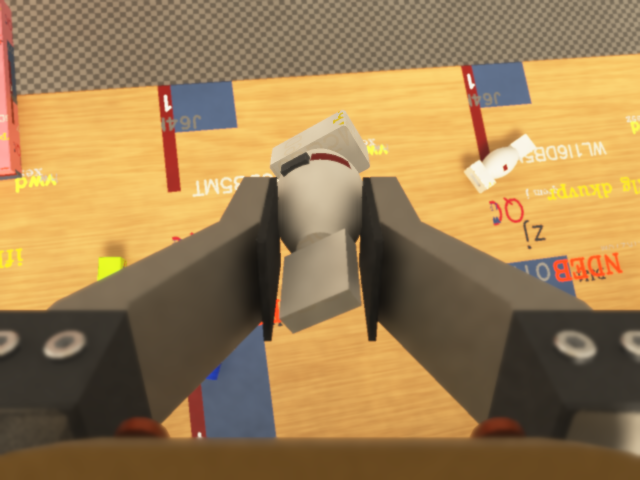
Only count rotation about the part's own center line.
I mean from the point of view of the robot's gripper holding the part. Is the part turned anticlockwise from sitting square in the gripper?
Yes
